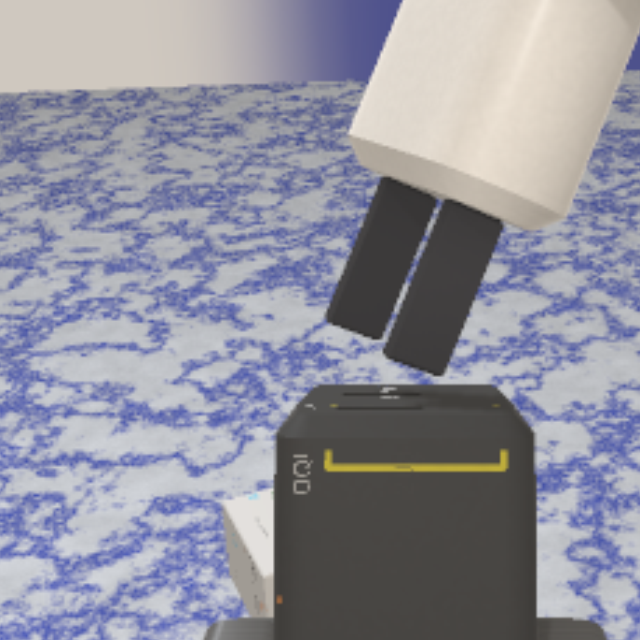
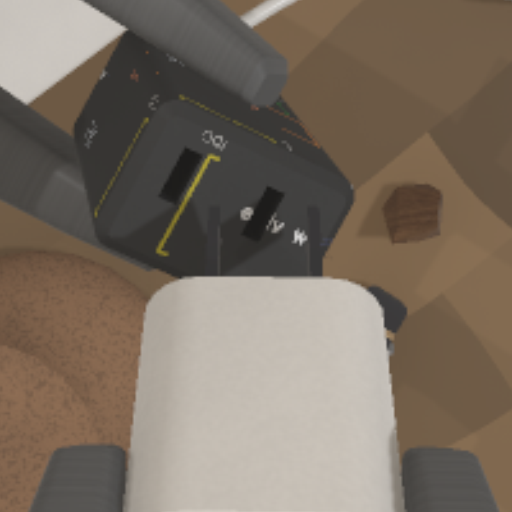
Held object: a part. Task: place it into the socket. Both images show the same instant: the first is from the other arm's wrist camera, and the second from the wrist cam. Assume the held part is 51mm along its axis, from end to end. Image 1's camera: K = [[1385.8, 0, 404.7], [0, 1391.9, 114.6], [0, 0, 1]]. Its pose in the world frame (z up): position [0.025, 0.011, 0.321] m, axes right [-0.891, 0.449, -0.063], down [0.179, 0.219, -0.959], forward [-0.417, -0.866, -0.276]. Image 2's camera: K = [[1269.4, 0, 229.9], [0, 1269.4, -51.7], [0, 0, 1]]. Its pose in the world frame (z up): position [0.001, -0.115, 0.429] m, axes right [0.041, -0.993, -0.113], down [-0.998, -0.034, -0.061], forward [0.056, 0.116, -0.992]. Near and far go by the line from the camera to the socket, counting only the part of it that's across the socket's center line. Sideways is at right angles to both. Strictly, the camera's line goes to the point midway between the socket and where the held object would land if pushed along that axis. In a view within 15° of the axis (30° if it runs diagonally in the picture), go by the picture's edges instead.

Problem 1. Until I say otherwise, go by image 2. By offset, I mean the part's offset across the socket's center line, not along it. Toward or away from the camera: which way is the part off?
Away from the camera
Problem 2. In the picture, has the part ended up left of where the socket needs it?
No
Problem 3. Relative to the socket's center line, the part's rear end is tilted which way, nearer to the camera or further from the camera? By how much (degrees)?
further, 12°
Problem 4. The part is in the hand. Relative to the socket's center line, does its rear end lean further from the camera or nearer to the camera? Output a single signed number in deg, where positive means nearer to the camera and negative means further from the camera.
-12
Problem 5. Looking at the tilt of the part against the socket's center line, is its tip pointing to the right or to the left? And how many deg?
right, 19°
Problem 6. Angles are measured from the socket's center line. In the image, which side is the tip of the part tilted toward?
Right
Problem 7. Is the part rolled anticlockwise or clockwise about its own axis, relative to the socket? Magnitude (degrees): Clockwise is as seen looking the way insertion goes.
anticlockwise, 31°
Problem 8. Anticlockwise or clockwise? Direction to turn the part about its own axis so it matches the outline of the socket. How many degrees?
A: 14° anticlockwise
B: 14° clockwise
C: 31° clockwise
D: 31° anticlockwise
C
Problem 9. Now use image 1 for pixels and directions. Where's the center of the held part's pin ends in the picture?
(380, 348)
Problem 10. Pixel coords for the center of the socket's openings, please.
(380, 400)
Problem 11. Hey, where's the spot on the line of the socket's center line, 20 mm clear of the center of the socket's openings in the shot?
(381, 183)
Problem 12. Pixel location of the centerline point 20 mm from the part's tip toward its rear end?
(458, 156)
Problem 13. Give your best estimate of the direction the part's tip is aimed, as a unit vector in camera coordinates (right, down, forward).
[-0.38, 0.92, -0.07]
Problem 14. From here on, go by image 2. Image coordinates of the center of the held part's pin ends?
(263, 223)
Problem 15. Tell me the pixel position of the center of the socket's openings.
(222, 195)
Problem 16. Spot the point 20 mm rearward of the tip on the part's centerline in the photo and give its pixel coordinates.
(263, 338)
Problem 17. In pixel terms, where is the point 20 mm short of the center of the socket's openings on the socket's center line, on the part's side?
(253, 257)
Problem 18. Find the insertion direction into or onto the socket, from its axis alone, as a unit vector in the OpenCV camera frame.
[-0.19, -0.17, 0.97]
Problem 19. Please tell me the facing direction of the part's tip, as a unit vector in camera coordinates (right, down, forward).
[0.02, -0.48, 0.87]
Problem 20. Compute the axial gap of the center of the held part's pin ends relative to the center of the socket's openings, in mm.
4.4 mm
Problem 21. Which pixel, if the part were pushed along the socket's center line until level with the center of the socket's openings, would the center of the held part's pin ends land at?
(256, 210)
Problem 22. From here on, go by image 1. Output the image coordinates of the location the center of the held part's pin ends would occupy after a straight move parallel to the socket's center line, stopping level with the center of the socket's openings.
(380, 395)
